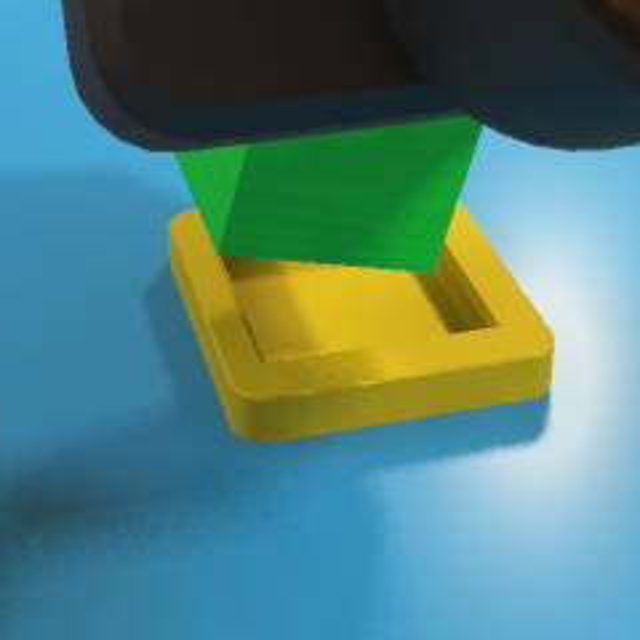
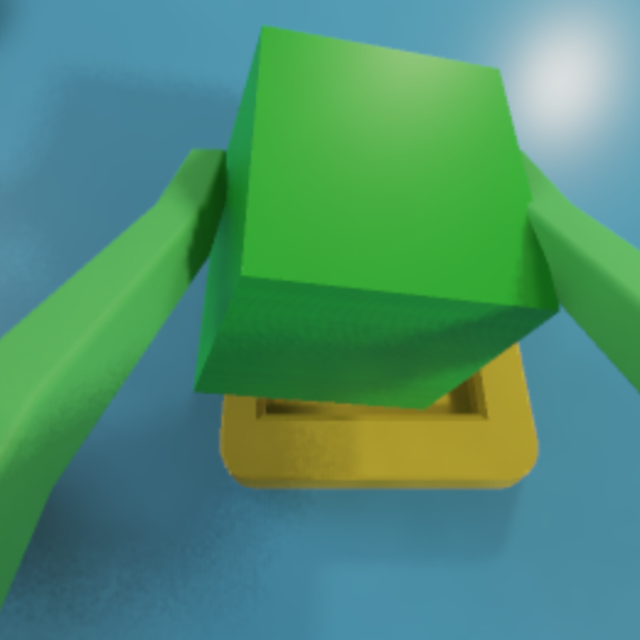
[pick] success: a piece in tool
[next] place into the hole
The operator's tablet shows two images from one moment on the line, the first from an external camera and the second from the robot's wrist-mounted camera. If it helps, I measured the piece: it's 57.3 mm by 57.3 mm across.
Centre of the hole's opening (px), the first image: [345, 275]
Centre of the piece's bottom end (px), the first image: [295, 204]
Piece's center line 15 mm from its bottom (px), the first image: [310, 154]
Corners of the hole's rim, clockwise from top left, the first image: [212, 231], [412, 203], [490, 323], [266, 358]
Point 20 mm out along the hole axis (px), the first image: [347, 212]
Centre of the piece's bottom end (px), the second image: [313, 284]
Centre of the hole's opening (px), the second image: [366, 303]
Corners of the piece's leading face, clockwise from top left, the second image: [218, 178], [404, 203], [424, 409], [192, 392]
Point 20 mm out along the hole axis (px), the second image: [370, 276]
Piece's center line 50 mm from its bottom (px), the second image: [371, 190]
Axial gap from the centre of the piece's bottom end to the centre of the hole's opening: 28.4 mm
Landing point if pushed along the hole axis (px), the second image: [314, 323]
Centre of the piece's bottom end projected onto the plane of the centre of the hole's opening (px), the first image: [294, 295]
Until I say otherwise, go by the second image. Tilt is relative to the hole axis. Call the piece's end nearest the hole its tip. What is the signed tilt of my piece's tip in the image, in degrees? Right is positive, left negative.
-15°
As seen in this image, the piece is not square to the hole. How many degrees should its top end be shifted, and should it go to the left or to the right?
15 degrees, to the left
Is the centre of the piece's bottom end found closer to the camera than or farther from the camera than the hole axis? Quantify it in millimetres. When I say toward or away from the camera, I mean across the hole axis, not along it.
Closer, 7.2 mm
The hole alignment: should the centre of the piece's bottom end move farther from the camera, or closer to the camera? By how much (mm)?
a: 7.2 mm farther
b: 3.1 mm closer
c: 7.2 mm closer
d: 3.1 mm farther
a
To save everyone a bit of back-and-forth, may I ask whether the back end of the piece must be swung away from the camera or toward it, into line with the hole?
Toward
